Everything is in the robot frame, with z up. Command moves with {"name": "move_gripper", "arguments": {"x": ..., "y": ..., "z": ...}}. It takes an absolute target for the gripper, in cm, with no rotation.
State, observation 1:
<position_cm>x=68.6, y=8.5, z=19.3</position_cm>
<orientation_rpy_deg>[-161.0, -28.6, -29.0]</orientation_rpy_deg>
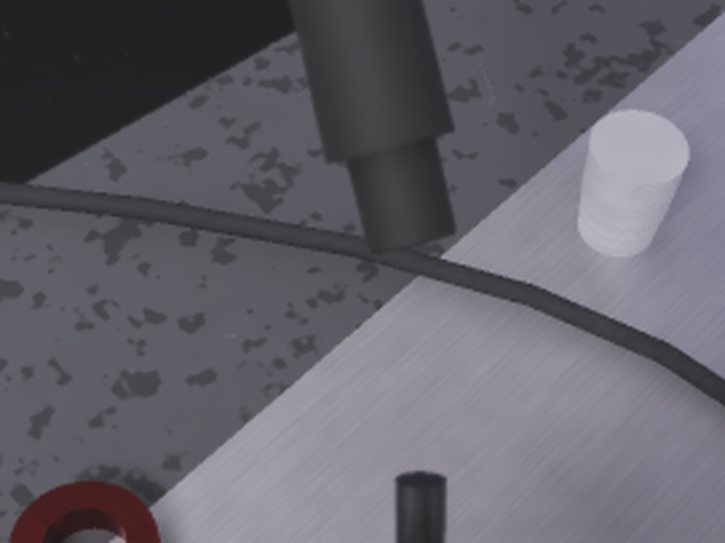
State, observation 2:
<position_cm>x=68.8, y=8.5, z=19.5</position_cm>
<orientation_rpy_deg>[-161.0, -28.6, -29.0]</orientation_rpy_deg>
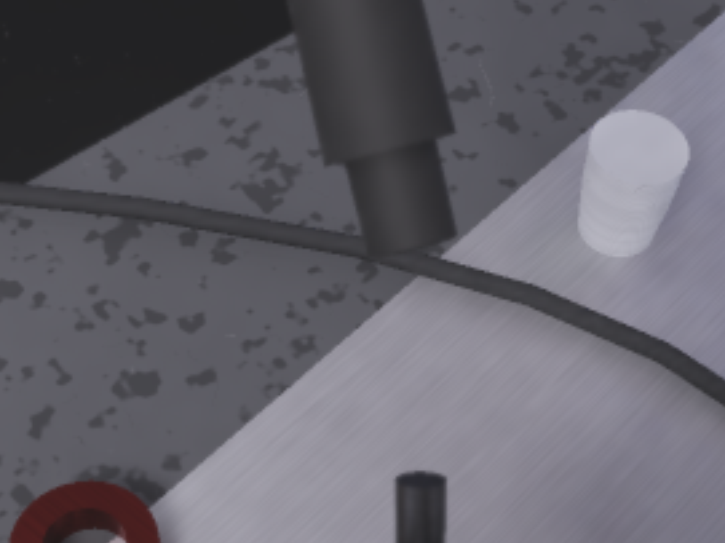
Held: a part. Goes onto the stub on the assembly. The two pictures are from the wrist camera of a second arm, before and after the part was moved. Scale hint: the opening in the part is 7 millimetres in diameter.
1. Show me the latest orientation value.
[-161.0, -28.6, -29.0]
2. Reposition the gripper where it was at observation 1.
{"name": "move_gripper", "arguments": {"x": 68.6, "y": 8.5, "z": 19.3}}
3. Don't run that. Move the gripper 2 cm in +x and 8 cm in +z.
{"name": "move_gripper", "arguments": {"x": 70.8, "y": 8.5, "z": 27.5}}
